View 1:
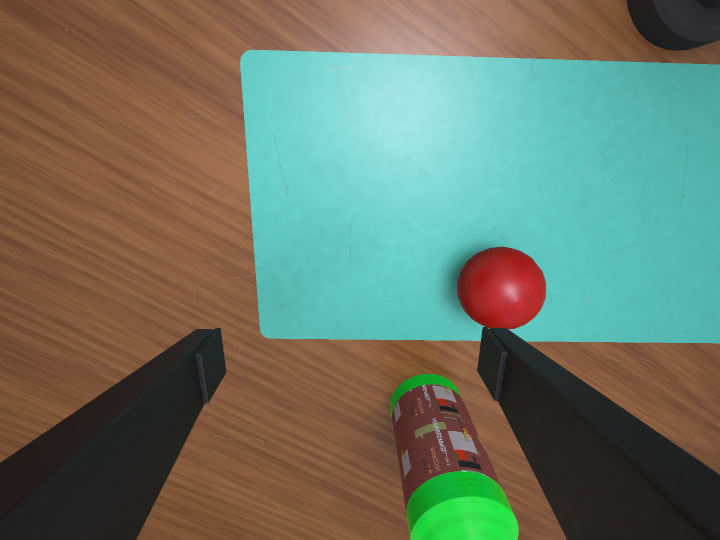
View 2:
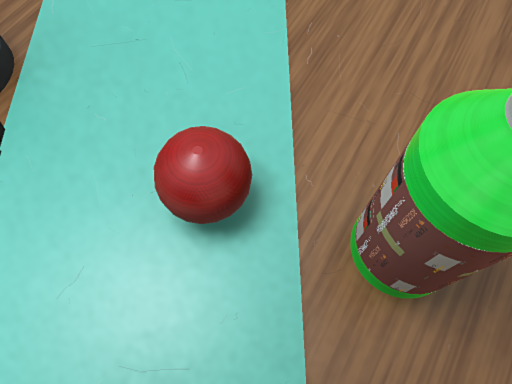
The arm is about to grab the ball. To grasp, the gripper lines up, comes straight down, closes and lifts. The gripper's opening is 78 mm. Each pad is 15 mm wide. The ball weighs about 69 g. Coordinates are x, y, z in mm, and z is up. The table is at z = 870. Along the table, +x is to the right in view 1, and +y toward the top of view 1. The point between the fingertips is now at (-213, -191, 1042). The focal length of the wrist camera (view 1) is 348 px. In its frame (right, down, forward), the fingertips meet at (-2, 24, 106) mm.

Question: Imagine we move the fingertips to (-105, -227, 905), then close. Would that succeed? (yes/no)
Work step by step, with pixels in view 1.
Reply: Open fingertips: (450, 289) and (557, 289)
Their height above the table: 35 mm
Way in: clear.
The fingers overlap it by 26 mm from their tips.
Width at the pads: 58 mm
Once gripped, the pads press on it about 10° from head-on.
Weight: about 69 g
Center of mass: (499, 288), 1 mm horizontally from the middle of where it's gripped
The pads can hold that.
Answer: yes

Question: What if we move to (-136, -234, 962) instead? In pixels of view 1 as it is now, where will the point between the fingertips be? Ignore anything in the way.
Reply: (490, 339)

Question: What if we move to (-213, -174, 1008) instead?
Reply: (352, 261)
